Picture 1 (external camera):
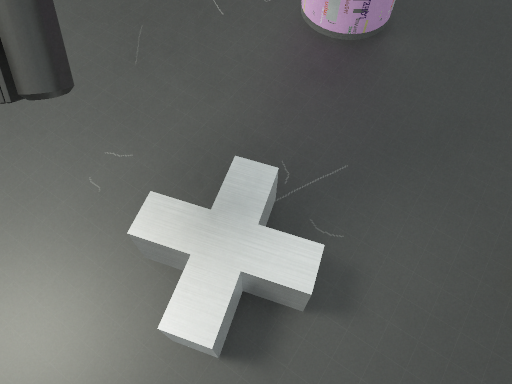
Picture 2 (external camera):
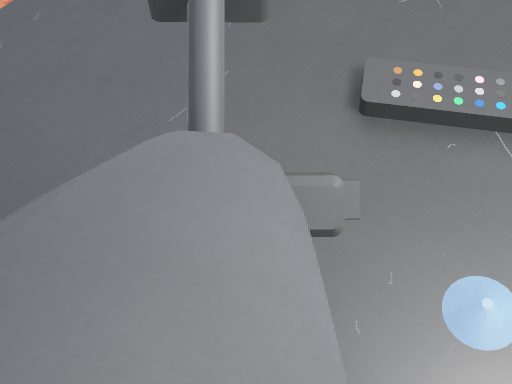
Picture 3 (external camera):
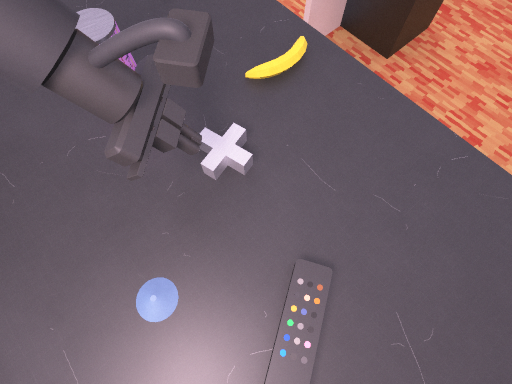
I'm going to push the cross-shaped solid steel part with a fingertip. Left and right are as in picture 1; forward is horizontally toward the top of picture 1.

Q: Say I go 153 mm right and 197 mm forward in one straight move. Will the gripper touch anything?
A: Yes
